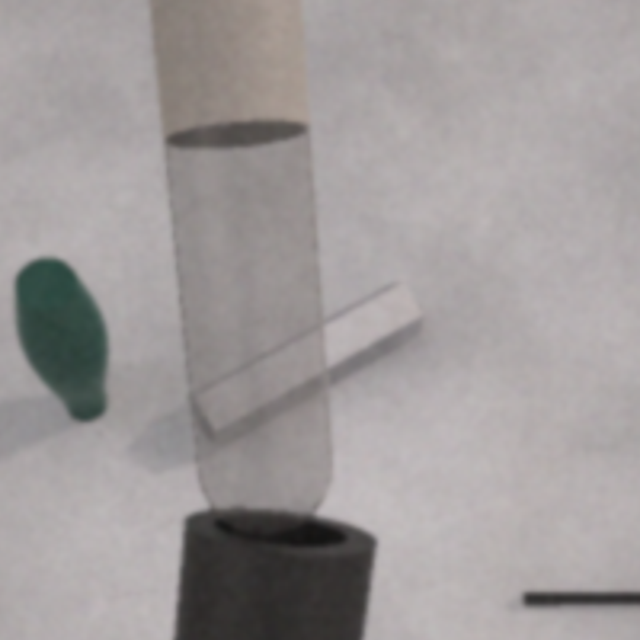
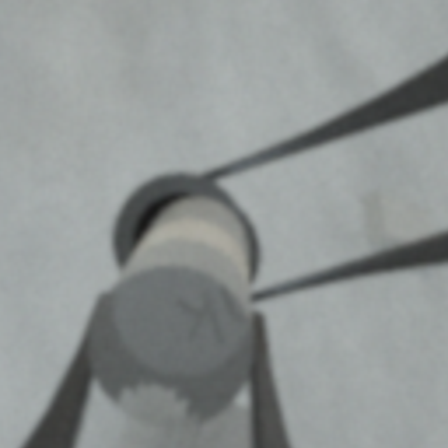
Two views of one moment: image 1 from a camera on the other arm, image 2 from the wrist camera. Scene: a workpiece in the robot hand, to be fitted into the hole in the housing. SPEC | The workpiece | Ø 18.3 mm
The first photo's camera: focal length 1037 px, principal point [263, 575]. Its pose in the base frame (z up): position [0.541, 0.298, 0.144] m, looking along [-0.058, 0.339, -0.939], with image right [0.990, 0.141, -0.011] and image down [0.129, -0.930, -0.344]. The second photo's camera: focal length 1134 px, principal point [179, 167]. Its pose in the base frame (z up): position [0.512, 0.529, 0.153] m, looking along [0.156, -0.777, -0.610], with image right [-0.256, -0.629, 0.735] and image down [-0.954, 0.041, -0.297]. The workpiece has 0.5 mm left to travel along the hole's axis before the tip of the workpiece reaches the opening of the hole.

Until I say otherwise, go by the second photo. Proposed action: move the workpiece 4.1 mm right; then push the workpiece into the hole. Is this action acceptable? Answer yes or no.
No. That move goes the wrong way. Swing the workpiece's rear end 2.5° left and 10.9° toward the top of the picture, pivoting on its leading end. Shift the workpiece 4.1 mm left. Then slide it straight in.
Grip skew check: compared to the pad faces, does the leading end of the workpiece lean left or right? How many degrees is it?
right, 1.4°
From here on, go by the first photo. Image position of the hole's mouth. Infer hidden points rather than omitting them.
[280, 529]
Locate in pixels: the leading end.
[270, 531]
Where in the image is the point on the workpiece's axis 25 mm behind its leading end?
[254, 344]
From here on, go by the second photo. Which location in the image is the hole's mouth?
[179, 239]
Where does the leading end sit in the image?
[199, 240]
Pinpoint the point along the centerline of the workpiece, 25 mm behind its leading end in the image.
[195, 256]
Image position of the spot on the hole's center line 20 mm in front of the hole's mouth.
[169, 231]
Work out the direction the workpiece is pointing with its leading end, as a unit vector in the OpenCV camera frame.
[0.05, -0.05, 1.00]
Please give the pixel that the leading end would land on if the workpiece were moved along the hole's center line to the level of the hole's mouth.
[199, 240]
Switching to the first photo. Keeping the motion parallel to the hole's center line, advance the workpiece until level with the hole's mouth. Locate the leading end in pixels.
[270, 534]
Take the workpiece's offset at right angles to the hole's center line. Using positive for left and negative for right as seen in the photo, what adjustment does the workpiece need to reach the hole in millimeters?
-1.4 mm
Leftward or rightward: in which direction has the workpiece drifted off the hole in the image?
Leftward
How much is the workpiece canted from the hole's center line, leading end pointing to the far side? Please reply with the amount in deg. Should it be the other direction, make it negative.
-1.0
